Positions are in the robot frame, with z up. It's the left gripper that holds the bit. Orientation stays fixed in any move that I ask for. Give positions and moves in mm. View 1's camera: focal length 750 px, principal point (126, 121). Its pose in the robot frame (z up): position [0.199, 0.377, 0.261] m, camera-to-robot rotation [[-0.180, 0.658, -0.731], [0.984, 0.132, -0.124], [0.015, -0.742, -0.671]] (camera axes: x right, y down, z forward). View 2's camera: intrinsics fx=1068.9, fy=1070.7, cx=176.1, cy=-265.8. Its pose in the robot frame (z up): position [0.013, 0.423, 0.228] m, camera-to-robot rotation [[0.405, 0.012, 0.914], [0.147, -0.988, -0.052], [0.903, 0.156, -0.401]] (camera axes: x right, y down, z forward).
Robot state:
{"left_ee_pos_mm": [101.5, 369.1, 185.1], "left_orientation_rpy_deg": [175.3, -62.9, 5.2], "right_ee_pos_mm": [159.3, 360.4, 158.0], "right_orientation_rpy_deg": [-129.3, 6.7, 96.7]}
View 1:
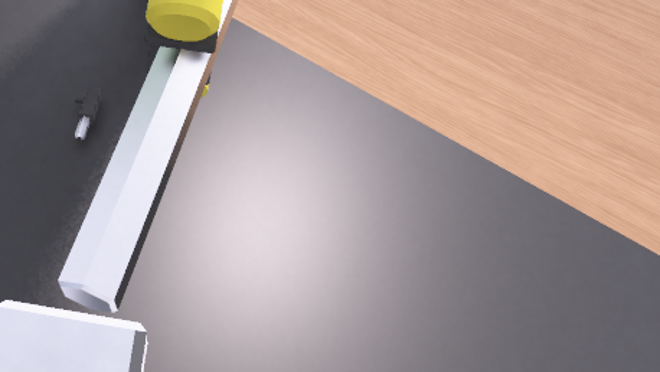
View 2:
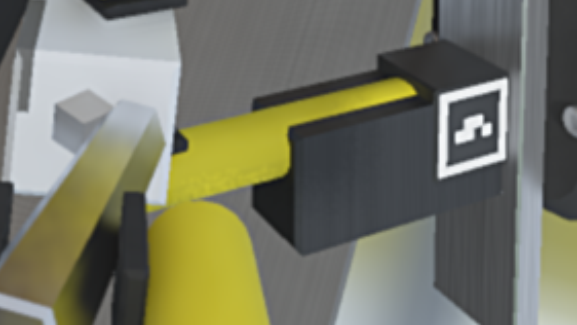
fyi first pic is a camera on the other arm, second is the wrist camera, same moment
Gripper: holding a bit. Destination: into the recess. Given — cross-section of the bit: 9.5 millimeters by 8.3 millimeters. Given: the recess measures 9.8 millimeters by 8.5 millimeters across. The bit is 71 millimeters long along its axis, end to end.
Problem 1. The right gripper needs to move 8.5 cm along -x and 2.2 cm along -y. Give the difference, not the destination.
[-85.0, -22.0, 0.0]
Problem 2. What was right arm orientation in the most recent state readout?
[-129.3, 6.7, 96.7]
